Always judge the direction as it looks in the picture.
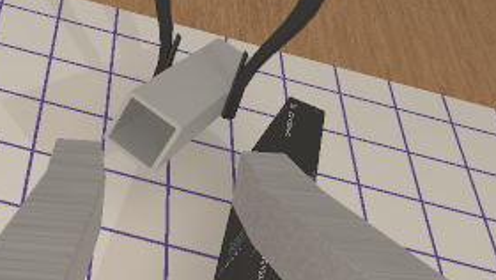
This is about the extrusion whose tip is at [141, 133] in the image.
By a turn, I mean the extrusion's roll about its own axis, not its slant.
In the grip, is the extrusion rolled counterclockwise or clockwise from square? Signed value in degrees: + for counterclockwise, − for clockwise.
-19

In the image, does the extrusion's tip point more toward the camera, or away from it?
Toward
